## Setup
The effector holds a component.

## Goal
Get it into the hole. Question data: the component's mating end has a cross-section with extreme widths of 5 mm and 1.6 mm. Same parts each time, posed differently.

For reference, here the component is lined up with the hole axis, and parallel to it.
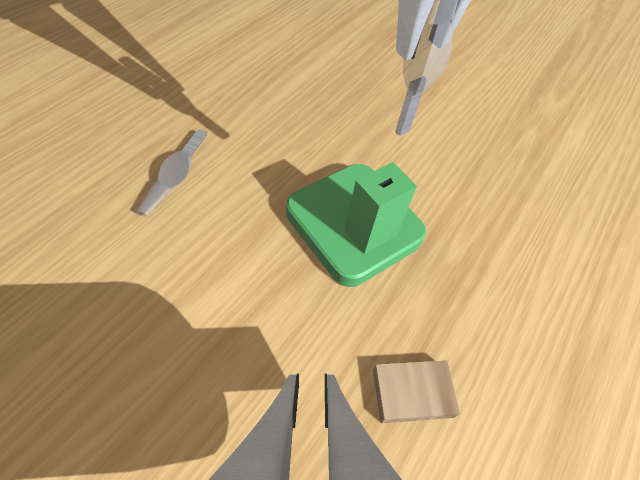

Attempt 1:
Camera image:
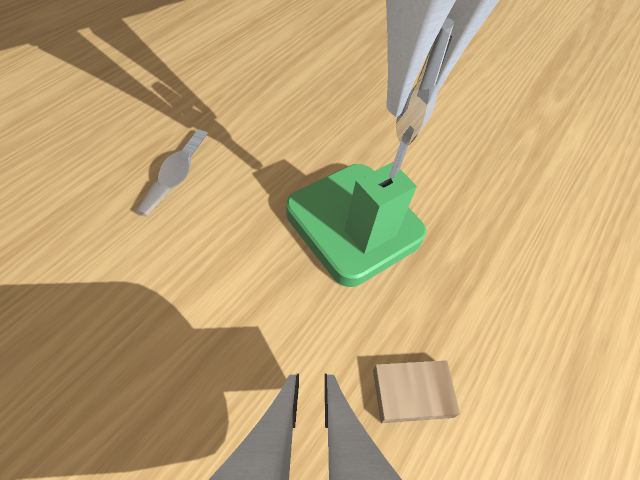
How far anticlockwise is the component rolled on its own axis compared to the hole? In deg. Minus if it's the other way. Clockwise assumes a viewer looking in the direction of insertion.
24
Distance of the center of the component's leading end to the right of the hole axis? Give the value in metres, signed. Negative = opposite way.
0.0014
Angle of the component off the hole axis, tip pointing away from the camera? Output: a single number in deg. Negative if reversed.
-1
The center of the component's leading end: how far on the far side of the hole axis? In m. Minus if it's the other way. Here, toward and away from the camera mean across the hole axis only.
-0.0024
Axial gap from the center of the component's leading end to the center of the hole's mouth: 0.0073 m

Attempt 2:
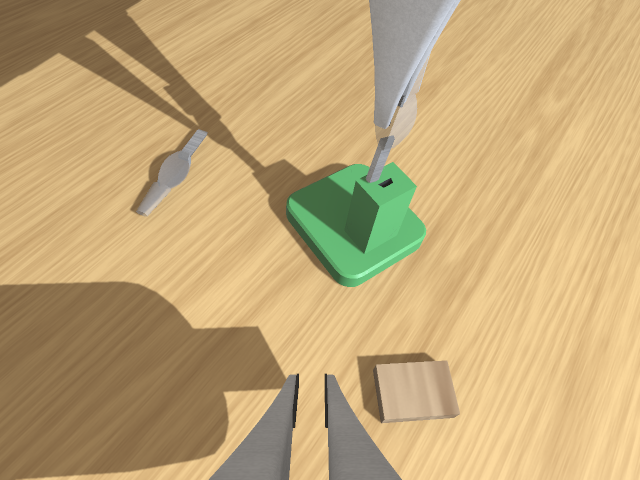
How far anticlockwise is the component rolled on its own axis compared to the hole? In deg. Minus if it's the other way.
-6
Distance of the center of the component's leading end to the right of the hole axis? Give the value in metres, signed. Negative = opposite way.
-0.0046
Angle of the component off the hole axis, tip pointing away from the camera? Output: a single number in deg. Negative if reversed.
-5
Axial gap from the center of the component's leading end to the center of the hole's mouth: 0.0004 m

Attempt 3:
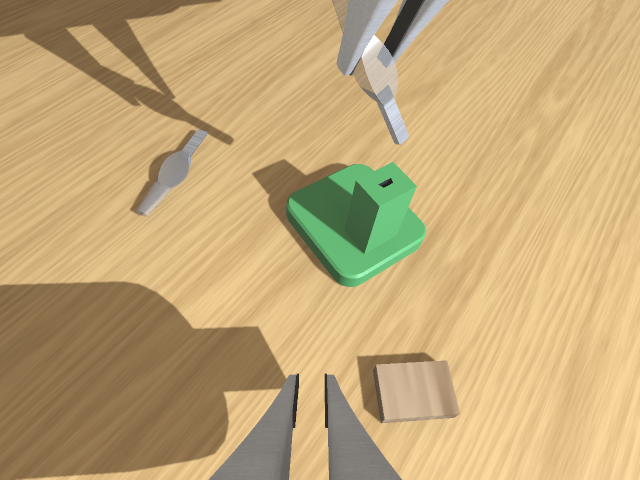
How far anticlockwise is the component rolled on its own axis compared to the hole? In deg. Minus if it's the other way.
0
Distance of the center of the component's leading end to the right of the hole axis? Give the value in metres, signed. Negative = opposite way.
0.0009
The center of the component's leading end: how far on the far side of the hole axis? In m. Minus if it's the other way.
-0.0007
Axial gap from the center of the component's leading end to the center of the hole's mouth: 0.0200 m

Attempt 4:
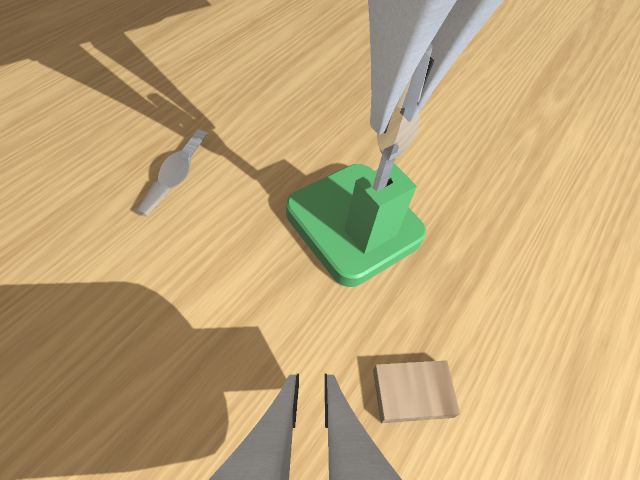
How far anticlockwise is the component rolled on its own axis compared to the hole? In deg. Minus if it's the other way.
0
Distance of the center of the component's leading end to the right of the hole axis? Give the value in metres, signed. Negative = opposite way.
-0.0017
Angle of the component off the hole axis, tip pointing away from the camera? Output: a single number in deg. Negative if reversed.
0
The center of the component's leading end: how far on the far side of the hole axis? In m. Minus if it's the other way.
-0.0057
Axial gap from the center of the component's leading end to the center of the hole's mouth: 0.0032 m

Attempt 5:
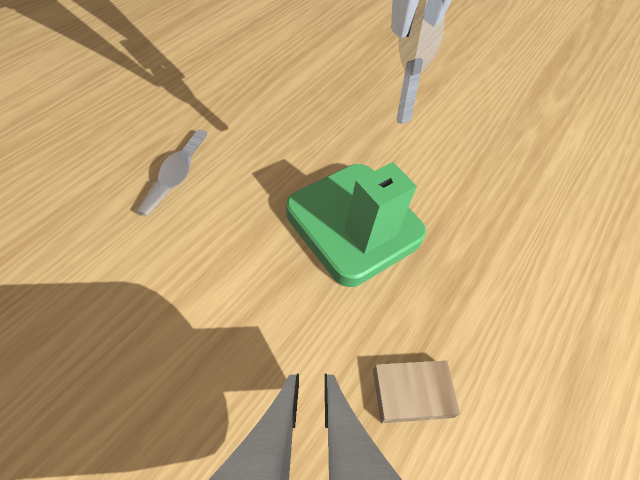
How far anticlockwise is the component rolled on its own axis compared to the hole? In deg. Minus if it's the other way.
-2
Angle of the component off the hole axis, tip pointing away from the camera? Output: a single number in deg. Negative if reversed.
-10
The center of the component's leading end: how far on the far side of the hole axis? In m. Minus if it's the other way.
0.0030
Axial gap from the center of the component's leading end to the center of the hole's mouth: 0.0237 m

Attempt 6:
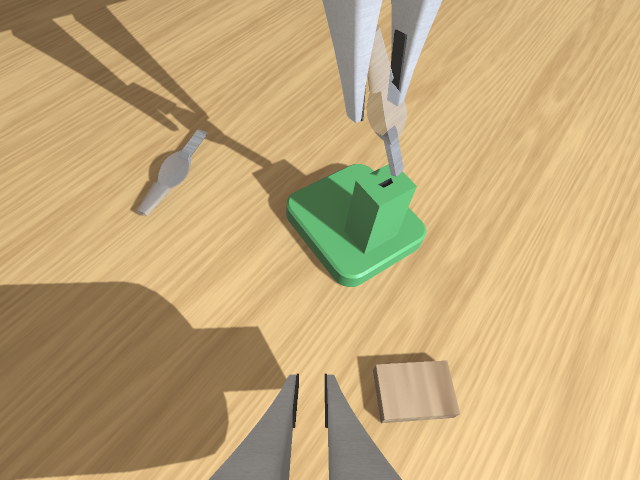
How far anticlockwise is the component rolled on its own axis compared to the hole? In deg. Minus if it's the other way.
9
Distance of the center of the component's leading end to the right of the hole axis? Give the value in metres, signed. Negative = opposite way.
0.0026
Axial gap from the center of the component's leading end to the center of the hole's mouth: 0.0053 m
